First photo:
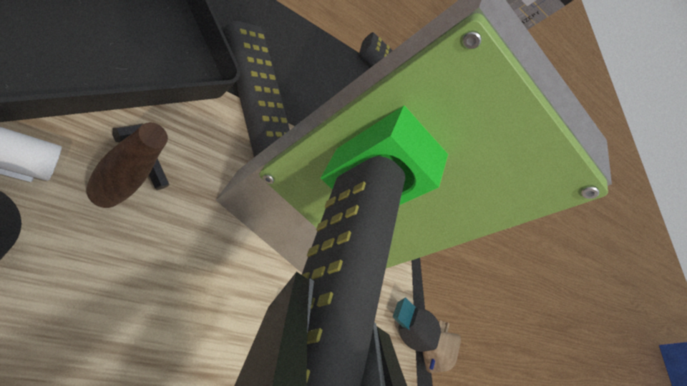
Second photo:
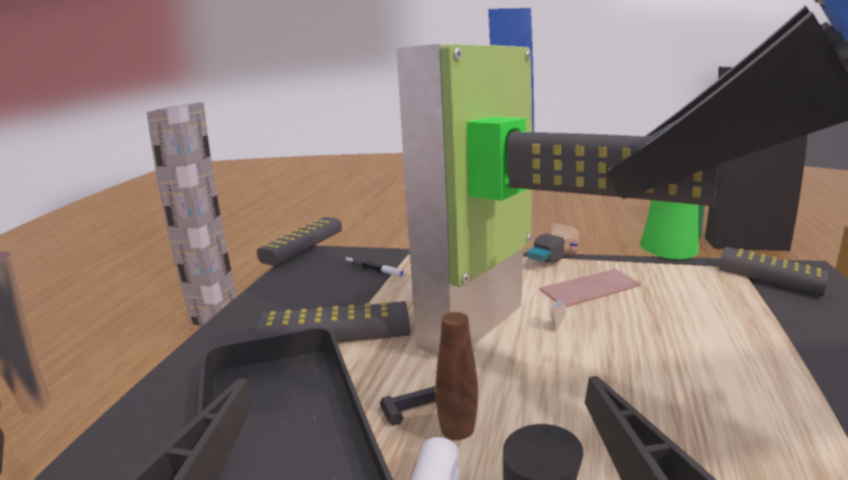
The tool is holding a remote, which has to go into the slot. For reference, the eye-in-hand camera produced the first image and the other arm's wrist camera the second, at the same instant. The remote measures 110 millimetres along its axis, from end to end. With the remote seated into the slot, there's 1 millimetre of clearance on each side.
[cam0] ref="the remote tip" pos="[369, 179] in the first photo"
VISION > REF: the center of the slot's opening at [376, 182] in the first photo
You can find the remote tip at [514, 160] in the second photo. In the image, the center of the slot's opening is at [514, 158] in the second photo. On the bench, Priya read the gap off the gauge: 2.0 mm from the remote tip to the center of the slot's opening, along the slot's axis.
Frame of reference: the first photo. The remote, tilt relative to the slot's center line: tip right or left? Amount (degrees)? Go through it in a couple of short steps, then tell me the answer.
Tip at [369, 179]
50 mm back along its center line: [340, 280]
If it were straight, that would be at [327, 274]
The difference has a component of 14.1 px right
At about 2.94 px/mm, that's 14.1 / 2.94 = 4.8 mm
Its tail end leans asin(4.8 / 50) = 6° that way, so its tip points left
=> Left, 6°
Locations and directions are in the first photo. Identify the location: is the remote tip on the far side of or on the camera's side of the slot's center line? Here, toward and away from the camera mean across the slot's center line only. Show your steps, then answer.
The first photo: tip at [369, 179], slot at [376, 182]
The second photo: tip at [514, 160], slot at [514, 158]
Let g be the gap along the axis, d the offset away from the first photo's camera, and s the offset to the right in the first photo
s ≈ -3.2 mm
In the first photo it looks 0.1 mm out along the axis: 0.71 g + 0.71 d + 0.01 s = 0.1
In the second photo it looks 0.8 mm across the axis (down is positive): 0.74 d - 0.67 s = 0.8
Solving: g = 2.0 mm, d = -1.8 mm
=> Camera's side
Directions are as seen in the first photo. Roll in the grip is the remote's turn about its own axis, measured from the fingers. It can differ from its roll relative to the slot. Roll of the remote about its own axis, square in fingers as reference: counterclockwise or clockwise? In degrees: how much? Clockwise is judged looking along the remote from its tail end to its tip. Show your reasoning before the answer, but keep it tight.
Across its tip, its midline runs from [355, 166] to [382, 192]
Square in the fingers, that would run from [352, 169] to [385, 190]
So it's rolled about 14° clockwise
=> Clockwise, 14°
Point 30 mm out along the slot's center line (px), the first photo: [354, 234]
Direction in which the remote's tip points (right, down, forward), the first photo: [0.24, -0.70, 0.67]
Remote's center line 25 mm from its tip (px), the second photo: [556, 162]
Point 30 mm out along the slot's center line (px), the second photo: [562, 164]
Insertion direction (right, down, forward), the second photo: [-0.77, -0.18, 0.61]
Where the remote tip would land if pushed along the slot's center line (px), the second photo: [511, 159]
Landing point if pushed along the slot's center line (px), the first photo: [370, 176]
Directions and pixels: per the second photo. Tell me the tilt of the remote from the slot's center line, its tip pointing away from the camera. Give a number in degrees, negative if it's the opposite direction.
-4
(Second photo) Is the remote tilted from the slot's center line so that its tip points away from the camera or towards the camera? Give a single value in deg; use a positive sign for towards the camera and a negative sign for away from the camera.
4
